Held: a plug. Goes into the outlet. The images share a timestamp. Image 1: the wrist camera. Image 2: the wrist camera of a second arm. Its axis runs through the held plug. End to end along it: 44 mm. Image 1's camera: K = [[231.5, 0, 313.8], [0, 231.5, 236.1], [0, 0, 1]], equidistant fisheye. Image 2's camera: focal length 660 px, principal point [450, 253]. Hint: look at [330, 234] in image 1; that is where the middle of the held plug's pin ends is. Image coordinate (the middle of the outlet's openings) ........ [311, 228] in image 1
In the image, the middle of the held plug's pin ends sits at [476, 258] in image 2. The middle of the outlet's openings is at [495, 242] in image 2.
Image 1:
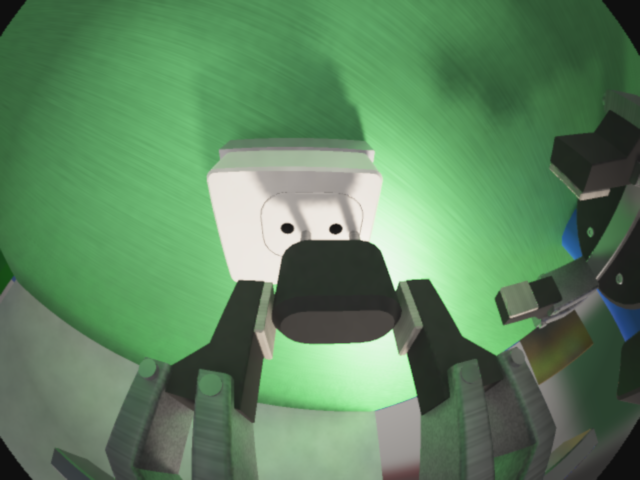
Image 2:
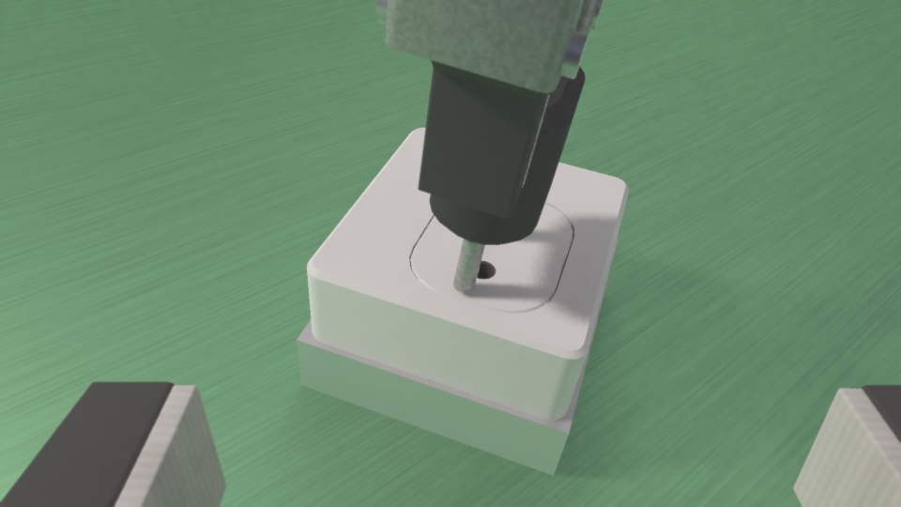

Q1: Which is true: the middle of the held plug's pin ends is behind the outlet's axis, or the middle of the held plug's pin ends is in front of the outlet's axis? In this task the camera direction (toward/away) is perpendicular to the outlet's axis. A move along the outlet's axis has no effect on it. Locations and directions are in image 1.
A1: behind

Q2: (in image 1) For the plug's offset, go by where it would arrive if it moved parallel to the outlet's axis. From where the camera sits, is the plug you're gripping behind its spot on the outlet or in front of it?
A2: Behind

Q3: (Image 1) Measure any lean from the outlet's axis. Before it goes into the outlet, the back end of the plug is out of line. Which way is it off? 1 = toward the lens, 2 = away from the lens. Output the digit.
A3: 1

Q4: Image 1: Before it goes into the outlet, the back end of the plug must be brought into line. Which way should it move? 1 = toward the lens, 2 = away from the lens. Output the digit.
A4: 2

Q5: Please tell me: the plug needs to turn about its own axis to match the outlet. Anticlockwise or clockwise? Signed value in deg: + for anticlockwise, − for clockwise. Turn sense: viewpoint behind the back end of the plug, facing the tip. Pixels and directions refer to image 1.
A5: -1.8

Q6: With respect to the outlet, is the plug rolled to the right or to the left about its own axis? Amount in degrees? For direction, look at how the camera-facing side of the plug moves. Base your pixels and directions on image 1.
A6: left, 1.8°

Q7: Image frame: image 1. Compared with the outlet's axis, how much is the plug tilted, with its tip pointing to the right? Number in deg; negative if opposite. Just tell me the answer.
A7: +1.3

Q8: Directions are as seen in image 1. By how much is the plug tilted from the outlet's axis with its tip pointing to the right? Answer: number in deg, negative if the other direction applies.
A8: +1.3
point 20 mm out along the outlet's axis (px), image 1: [312, 264]
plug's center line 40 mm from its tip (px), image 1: [337, 317]
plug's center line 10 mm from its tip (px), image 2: [485, 222]
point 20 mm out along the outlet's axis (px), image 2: [508, 167]
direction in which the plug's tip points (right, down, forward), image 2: [-0.16, 0.74, 0.65]
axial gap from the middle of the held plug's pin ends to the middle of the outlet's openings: 0.5 mm
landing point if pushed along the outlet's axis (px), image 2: [475, 260]
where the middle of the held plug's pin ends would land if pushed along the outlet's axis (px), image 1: [330, 233]

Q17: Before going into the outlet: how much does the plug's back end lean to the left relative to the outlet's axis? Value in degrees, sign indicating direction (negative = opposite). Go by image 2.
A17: -4.2

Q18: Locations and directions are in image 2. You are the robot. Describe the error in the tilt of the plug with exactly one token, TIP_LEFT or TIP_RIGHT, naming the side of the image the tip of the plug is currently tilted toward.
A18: TIP_LEFT
